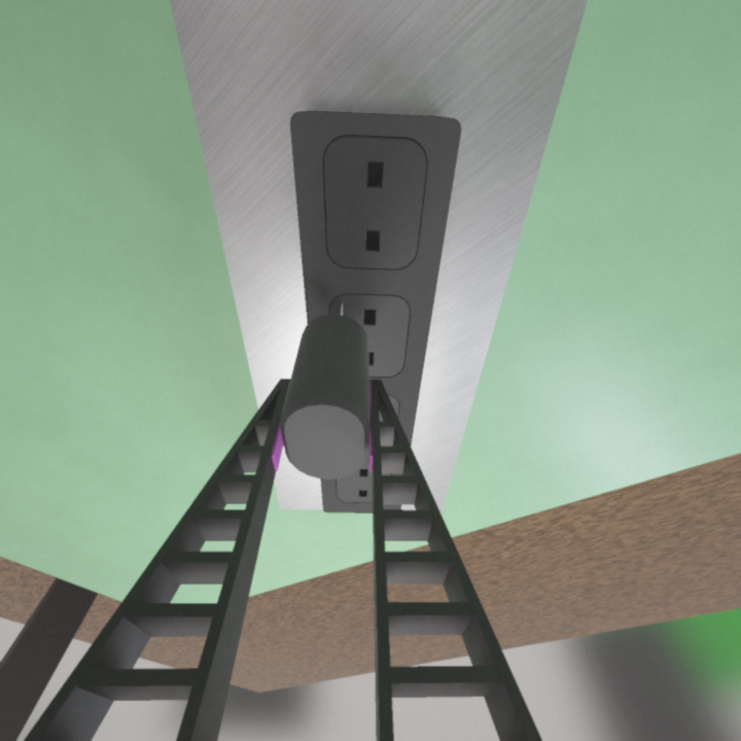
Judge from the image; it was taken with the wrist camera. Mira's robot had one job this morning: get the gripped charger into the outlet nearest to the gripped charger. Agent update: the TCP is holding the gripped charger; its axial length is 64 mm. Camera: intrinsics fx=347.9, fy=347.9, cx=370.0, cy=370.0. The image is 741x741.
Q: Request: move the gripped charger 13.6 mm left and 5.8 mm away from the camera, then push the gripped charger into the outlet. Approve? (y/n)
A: No. That move goes the wrong way. Swing the gripped charger's tail end 2 deg toward the camera, pivoting on its tip. Shift the gripped charger 13.6 mm right and 5.8 mm away from the camera. Then slide it straight in.
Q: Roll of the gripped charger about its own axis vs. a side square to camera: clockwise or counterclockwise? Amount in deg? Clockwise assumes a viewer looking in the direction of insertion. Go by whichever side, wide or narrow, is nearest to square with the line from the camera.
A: Counterclockwise, 7 deg
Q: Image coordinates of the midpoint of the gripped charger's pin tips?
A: (338, 328)
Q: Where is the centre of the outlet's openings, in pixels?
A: (368, 339)
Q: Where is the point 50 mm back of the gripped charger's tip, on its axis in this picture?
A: (329, 412)
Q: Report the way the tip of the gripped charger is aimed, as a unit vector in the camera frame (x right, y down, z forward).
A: [-0.01, -0.64, 0.77]
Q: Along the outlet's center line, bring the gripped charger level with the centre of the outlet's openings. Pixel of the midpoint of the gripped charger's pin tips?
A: (338, 325)
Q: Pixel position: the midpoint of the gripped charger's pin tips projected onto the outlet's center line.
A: (368, 341)
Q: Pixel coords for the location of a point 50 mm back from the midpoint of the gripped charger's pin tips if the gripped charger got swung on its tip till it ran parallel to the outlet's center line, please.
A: (328, 407)
